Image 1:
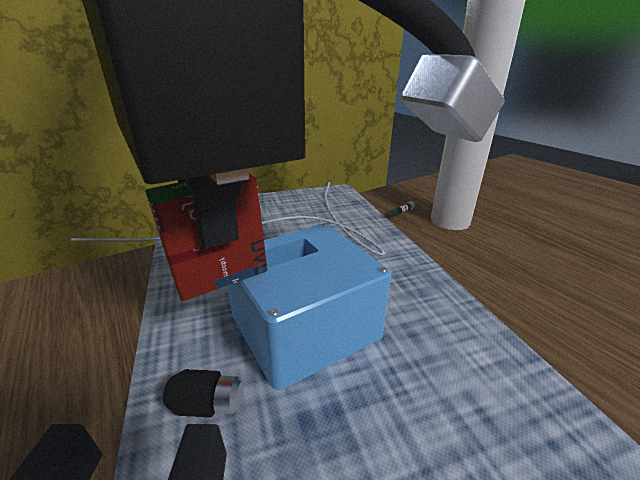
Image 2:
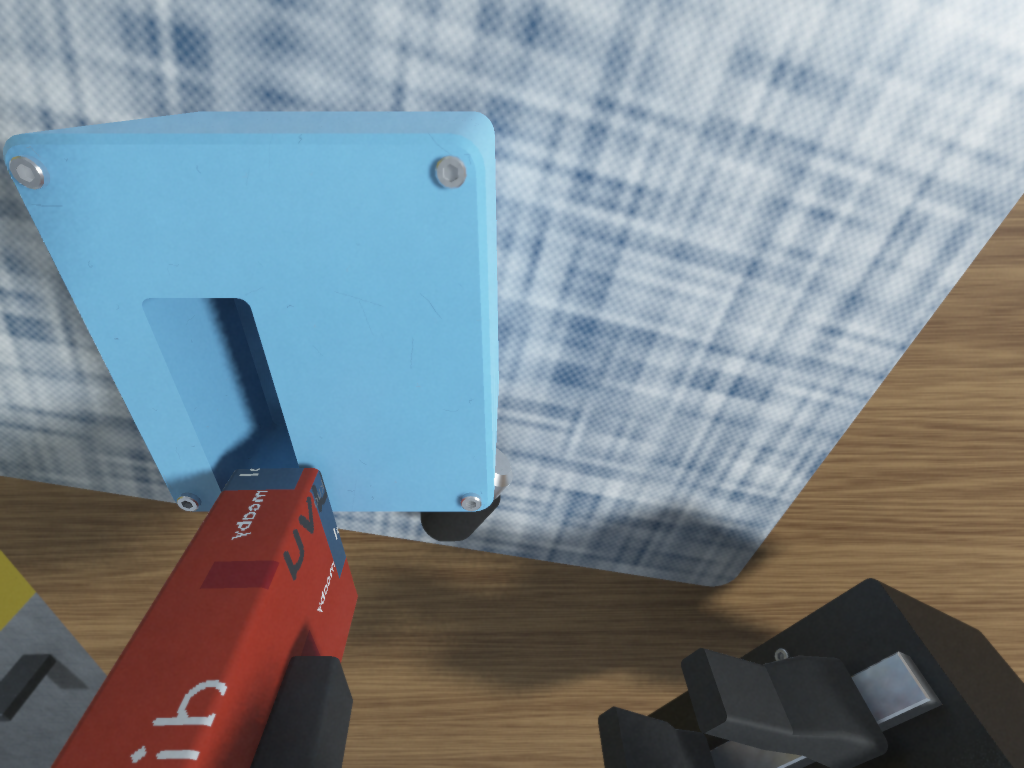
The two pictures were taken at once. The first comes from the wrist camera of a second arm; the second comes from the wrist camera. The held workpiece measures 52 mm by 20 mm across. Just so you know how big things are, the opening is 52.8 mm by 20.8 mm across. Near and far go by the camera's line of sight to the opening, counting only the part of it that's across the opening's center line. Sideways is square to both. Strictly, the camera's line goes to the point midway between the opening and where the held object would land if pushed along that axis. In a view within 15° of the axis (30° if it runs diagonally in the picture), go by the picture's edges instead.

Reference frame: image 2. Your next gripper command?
Swing the held workpiece's tail end 2° left, pivoting on its leading end. Move the held workpiece 28 mm left and 29 mm closer to the camera. Then push it straight in.

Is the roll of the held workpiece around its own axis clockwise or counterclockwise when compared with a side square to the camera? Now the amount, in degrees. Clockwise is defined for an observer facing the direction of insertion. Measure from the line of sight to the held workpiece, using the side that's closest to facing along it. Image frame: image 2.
26° counterclockwise

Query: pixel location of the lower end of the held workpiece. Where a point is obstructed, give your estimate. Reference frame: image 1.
(222, 276)

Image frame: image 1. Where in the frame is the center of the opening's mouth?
(278, 254)

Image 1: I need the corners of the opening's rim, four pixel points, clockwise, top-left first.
(235, 258), (304, 238), (319, 251), (246, 274)

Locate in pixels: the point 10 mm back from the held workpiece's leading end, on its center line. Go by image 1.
(219, 263)

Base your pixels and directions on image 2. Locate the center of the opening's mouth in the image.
(234, 411)

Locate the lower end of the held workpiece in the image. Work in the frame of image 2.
(302, 541)

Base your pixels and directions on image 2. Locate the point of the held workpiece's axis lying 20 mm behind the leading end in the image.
(273, 615)

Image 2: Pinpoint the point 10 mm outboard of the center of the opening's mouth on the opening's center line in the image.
(211, 440)

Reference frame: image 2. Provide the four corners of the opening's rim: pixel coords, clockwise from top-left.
(138, 298), (248, 298), (308, 499), (224, 499)

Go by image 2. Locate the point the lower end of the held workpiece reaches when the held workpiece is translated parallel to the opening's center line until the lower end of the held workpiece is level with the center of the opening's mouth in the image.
(304, 537)

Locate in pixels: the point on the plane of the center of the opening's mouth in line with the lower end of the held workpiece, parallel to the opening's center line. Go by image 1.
(222, 278)
